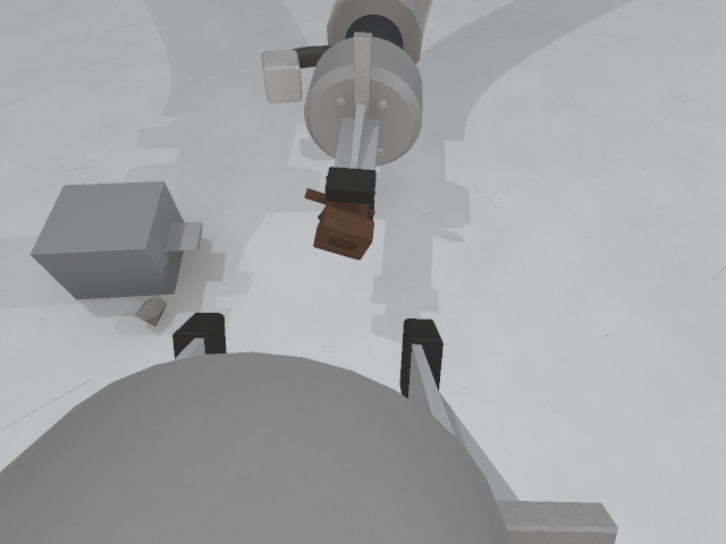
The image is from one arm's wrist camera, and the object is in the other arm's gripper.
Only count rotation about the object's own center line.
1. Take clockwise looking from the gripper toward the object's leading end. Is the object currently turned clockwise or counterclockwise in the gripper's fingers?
Counterclockwise
